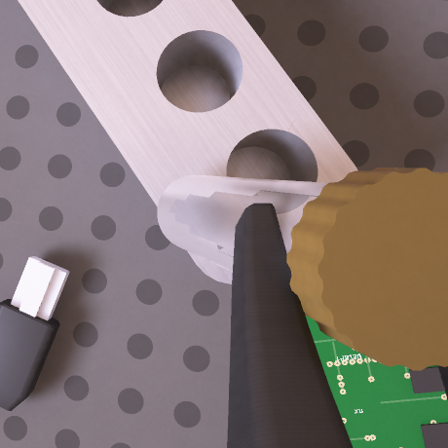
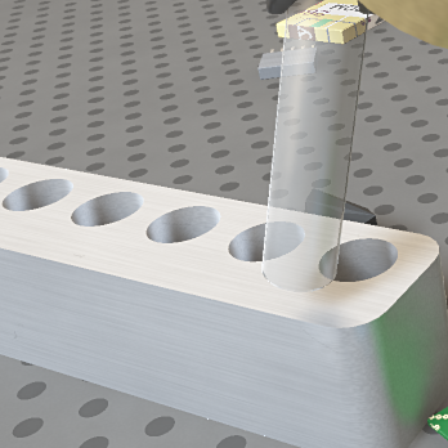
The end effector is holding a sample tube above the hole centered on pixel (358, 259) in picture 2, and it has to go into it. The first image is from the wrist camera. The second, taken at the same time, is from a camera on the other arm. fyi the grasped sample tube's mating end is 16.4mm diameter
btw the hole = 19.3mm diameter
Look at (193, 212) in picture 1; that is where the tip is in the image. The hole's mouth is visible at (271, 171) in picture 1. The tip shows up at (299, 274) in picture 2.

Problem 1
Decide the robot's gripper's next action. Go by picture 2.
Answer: Swing the sample tube's tail end 15 degrees to the left, pivoting on its tip. Shift the sample tube 1.4 cm to the right and 1.4 cm further from the camera. Then guide it straight in.
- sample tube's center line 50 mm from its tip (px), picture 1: (290, 236)
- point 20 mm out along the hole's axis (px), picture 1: (285, 163)
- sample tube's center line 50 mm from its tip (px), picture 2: (322, 65)
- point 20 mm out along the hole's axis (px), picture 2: (345, 187)
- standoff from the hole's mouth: 0.8 cm
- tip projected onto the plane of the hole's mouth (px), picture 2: (304, 303)
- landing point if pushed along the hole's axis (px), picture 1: (192, 213)

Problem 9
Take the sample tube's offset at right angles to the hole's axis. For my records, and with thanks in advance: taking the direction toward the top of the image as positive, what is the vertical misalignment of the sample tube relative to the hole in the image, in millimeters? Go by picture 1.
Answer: -9 mm

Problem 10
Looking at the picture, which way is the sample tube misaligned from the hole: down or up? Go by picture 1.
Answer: Down

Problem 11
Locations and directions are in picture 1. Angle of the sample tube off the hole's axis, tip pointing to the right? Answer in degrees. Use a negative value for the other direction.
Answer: -14
